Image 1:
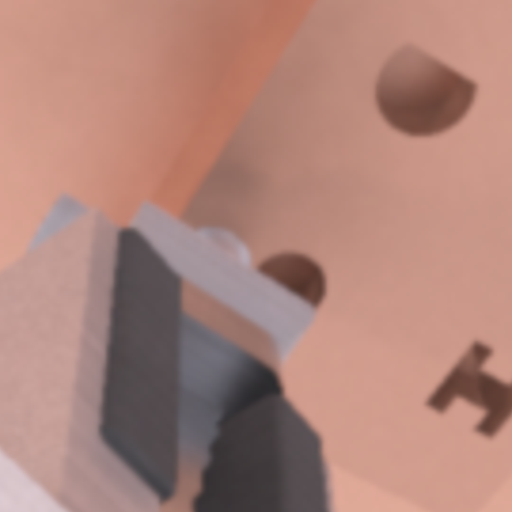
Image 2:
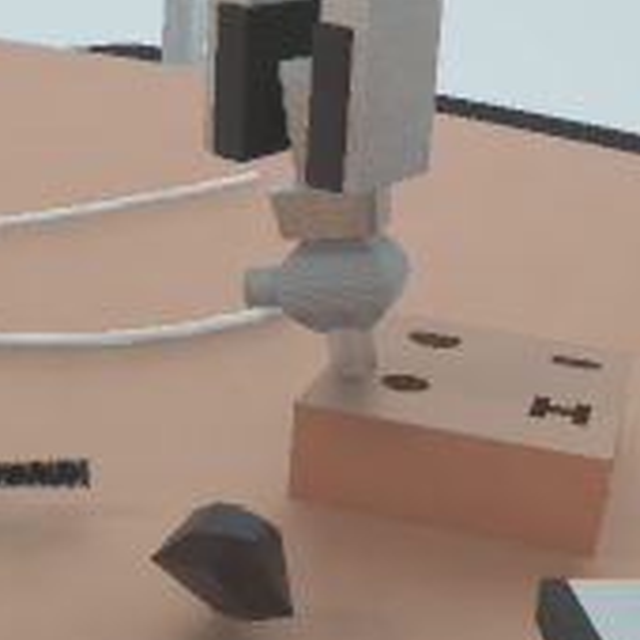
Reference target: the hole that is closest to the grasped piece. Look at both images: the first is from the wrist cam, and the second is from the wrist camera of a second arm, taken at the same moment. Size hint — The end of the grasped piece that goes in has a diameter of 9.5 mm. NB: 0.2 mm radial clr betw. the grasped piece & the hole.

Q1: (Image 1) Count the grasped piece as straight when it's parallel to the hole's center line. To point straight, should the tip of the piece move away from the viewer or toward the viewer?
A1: toward

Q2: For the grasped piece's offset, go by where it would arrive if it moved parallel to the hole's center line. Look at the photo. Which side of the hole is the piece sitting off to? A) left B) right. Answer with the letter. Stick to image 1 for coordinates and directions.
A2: A

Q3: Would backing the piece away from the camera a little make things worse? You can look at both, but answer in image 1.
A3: No

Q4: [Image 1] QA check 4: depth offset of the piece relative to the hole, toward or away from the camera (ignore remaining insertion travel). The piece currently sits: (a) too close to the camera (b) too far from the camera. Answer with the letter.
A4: a

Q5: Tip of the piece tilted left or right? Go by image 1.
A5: Right

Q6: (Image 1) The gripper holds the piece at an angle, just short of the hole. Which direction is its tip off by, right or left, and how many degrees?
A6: Right, 9 degrees
